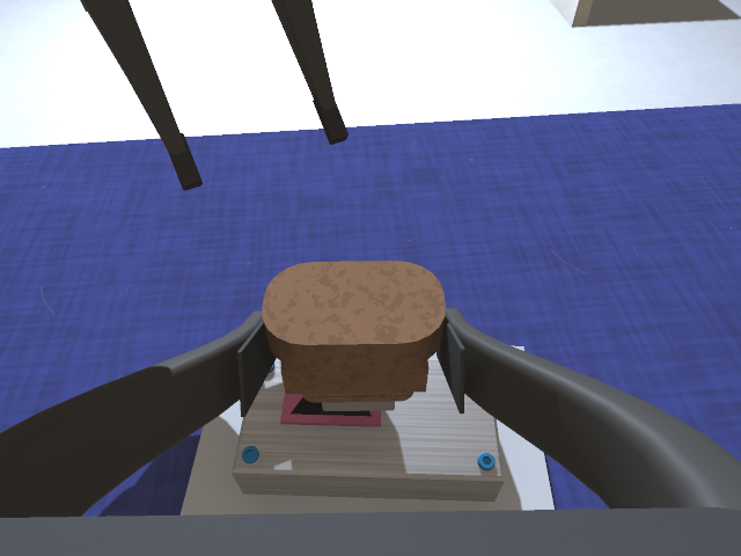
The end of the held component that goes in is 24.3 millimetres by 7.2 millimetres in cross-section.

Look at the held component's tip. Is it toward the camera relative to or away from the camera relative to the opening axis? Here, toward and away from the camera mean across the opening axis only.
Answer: Toward

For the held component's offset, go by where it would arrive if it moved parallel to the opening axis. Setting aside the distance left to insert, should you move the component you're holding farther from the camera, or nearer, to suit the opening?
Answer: Farther

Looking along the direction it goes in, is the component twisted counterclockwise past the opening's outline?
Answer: Yes.

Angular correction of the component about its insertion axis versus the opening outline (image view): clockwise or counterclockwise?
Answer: clockwise

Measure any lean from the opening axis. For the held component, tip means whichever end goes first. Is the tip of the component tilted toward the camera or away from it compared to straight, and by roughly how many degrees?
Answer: Toward the camera, 3.3°

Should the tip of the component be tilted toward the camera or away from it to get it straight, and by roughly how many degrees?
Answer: Away from the camera, 3.3°

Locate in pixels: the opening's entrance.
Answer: [332, 402]

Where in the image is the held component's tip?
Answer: [358, 402]

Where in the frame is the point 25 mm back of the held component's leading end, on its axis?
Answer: [356, 359]

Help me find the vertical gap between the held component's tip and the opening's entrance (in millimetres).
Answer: 0.4

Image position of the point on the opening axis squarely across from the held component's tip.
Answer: [332, 402]

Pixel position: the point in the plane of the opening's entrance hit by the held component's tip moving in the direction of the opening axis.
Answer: [358, 402]

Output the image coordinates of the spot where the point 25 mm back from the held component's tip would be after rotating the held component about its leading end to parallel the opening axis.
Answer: [356, 363]

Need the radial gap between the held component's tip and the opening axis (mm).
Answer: 9.3
